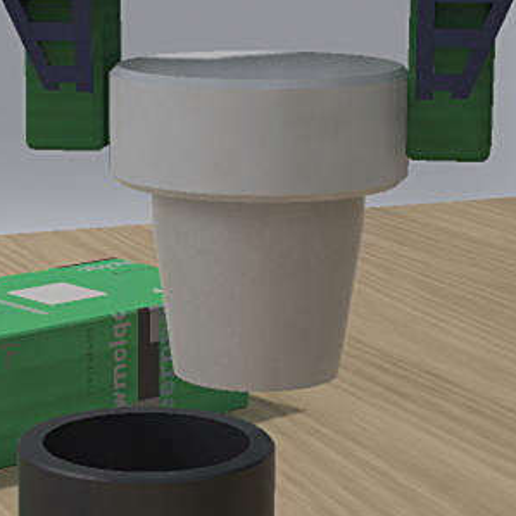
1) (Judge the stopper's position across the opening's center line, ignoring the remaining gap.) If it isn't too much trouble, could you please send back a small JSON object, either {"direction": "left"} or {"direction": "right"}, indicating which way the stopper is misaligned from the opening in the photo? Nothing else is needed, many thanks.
{"direction": "right"}
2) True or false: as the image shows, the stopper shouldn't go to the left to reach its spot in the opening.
False
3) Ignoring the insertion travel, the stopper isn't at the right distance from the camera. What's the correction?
Move it farther from the camera.
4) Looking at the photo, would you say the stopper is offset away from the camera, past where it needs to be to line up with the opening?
No
